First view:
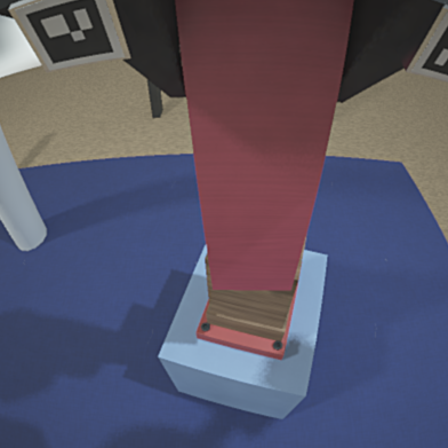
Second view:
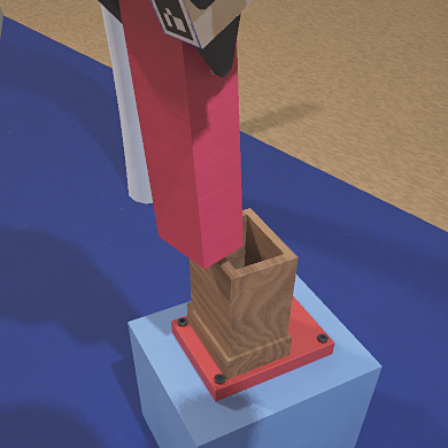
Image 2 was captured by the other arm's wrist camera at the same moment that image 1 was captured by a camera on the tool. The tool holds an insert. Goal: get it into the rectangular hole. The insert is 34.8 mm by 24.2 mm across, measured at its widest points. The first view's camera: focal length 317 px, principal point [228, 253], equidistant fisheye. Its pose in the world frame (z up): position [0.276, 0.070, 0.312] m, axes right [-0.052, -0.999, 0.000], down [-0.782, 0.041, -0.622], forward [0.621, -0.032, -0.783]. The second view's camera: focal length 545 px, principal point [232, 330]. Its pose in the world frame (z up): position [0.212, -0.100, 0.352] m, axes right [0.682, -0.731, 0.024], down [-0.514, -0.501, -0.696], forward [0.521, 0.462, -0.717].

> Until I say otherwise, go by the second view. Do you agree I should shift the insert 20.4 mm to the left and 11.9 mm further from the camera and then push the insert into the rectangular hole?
Not yet. That move goes the wrong way. Tilt the insert's top 4 degrees to the right, pivoting on its tip. Twist it 14 degrees clockwise, as seen from its top. Move the insert 20.4 mm to the right and 11.9 mm further from the camera. Then push it straight in.

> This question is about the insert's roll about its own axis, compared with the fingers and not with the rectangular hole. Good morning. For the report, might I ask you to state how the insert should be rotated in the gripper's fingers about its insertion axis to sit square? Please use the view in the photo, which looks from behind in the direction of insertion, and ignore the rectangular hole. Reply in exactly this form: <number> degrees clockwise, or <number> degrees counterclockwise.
2 degrees counterclockwise

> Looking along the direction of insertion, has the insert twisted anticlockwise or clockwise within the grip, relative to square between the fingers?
clockwise
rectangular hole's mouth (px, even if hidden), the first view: [259, 240]
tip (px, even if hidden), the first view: [251, 268]
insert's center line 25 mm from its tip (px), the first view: [253, 234]
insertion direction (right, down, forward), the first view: [0.00, 0.62, 0.78]
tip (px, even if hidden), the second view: [200, 242]
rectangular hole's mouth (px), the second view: [241, 240]
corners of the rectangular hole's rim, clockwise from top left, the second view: [200, 227], [247, 214], [284, 254], [235, 269]
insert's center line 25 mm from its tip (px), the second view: [196, 198]
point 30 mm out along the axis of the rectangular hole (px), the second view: [243, 188]
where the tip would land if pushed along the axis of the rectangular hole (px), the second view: [200, 254]
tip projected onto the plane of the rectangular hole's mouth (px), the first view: [250, 277]

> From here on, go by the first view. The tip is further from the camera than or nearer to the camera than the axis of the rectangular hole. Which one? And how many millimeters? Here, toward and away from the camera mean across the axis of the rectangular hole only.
23.5 mm nearer
